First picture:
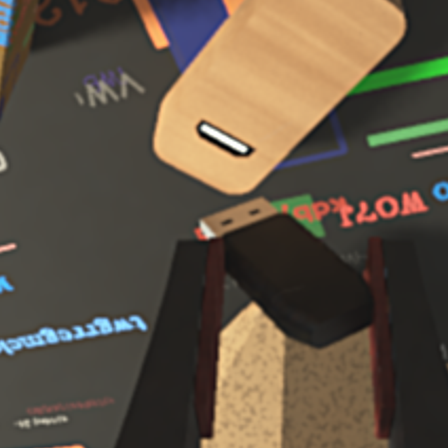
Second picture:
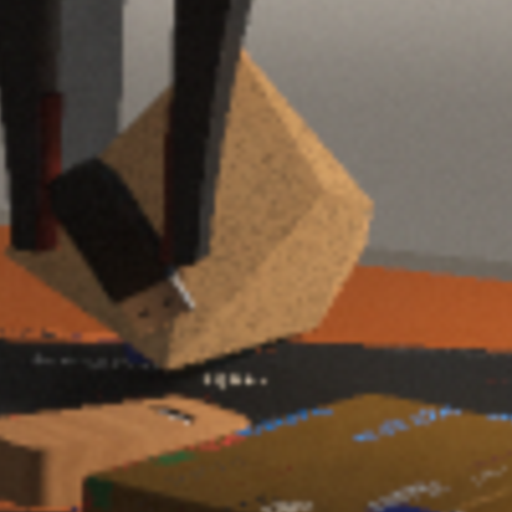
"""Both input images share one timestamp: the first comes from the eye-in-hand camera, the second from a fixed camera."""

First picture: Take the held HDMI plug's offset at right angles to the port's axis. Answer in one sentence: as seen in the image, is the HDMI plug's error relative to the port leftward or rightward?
Its error is rightward.

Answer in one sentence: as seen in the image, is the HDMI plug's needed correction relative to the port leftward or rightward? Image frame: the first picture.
Its needed correction is leftward.

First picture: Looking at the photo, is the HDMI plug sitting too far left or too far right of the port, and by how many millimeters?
Too far right, 3 mm

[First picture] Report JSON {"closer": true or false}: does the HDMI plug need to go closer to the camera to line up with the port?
{"closer": true}

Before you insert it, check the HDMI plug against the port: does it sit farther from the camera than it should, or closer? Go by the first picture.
Farther

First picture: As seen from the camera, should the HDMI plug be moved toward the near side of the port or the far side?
near

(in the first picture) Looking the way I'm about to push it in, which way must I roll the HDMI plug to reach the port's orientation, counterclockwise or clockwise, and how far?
Clockwise, 36.8°.

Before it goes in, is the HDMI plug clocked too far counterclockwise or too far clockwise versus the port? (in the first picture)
counterclockwise

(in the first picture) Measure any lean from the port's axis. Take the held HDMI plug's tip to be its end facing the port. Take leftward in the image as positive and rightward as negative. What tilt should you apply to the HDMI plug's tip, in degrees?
-29.2°

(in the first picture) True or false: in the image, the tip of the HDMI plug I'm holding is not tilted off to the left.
False

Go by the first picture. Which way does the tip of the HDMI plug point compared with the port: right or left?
Left

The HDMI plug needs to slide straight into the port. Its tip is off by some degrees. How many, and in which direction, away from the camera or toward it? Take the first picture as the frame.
17.8 degrees, away from the camera.
